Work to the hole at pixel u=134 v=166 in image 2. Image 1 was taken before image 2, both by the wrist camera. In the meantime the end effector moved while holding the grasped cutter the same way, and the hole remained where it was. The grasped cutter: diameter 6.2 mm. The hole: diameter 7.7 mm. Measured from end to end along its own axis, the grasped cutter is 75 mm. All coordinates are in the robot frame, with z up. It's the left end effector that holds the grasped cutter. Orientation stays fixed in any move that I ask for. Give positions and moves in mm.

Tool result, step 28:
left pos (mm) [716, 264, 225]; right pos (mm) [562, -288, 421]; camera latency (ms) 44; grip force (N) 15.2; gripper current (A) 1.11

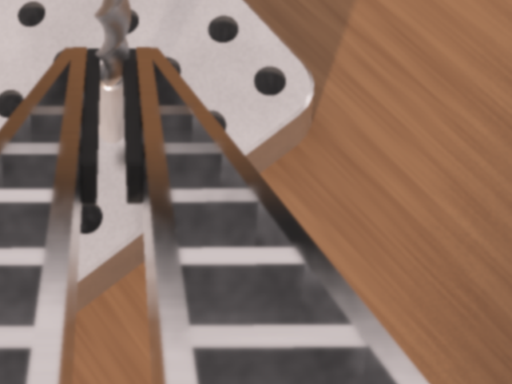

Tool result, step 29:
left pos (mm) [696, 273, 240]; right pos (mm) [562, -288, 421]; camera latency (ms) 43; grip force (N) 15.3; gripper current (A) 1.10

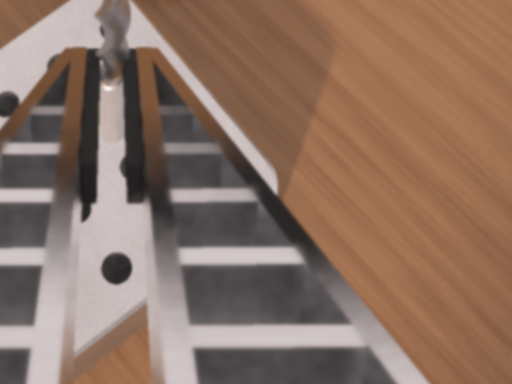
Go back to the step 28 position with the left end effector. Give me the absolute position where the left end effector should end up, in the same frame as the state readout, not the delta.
[716, 264, 225]
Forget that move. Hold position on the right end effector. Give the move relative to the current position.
[0, 0, 0]
